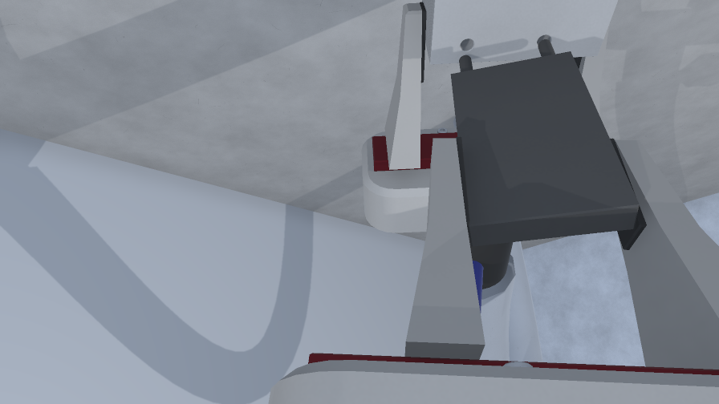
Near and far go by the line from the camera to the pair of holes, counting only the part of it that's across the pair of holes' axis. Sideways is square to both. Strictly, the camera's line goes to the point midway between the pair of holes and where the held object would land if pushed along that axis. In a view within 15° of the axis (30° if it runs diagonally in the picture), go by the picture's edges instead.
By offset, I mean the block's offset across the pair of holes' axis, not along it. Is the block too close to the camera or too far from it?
Too far
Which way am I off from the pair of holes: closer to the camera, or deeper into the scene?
Deeper into the scene.
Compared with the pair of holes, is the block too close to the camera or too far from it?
Too far
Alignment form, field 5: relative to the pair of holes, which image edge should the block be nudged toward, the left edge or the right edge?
Right edge
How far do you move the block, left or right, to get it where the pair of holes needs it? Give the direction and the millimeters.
1.6 mm right
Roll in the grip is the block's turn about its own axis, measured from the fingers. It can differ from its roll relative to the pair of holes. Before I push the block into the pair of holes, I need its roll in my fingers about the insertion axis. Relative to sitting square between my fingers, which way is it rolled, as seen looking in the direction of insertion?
Counterclockwise
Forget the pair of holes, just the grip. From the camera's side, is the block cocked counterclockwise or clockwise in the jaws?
counterclockwise
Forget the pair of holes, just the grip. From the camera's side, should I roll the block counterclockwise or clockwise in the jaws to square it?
clockwise
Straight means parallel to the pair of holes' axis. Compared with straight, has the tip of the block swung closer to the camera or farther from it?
farther
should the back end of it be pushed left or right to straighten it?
right
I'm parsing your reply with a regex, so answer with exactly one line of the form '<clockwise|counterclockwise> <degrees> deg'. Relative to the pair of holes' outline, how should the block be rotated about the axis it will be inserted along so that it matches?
clockwise 13 deg
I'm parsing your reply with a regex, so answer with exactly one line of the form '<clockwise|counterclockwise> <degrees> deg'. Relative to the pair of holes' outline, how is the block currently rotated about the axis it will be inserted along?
counterclockwise 13 deg
